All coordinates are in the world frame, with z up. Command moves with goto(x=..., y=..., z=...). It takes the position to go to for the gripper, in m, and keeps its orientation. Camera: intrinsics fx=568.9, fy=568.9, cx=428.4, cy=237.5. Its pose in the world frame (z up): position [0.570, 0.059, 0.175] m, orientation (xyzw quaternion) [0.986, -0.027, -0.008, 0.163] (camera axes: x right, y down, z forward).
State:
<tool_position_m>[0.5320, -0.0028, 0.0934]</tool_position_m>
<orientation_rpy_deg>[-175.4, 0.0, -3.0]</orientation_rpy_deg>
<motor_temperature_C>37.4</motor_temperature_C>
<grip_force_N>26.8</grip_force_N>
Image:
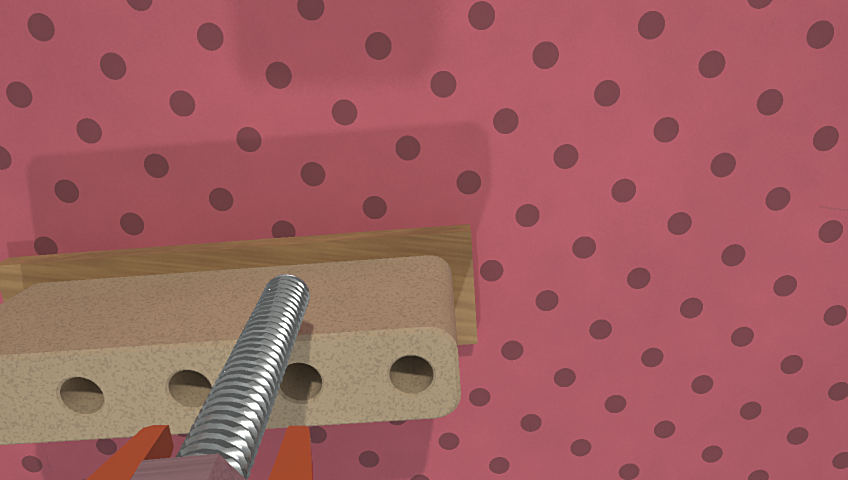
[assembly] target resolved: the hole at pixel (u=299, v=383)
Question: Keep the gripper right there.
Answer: goto(x=0.5320, y=-0.0028, z=0.0934)
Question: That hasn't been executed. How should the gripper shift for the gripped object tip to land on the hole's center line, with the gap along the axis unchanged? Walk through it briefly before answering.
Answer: Now at [0.5320, -0.0028, 0.0934]
Move by [-0.0029, -0.0323, 0.0000]
x: 0.5320 - 0.0029 = 0.5291
y: -0.0028 - 0.0323 = -0.0351
z: 0.0934 + 0.0000 = 0.0934
So: goto(x=0.5291, y=-0.0351, z=0.0934)
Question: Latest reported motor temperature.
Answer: 37.4 C
